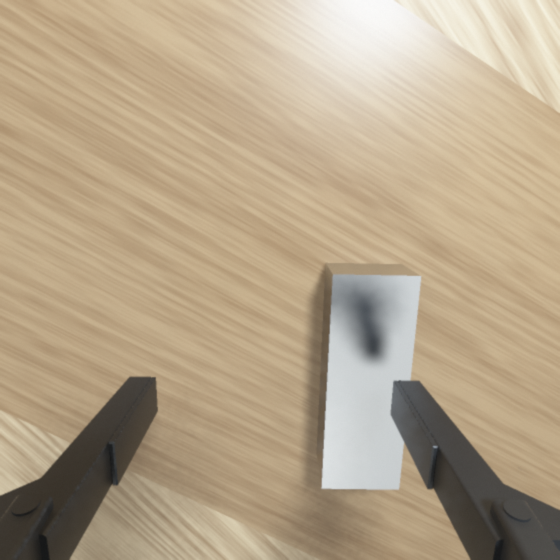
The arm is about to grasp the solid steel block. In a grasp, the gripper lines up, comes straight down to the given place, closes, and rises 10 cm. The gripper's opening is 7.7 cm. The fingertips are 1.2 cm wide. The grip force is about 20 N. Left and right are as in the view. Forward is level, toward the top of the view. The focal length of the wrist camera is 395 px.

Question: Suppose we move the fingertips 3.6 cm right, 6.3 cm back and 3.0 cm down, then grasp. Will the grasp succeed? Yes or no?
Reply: No
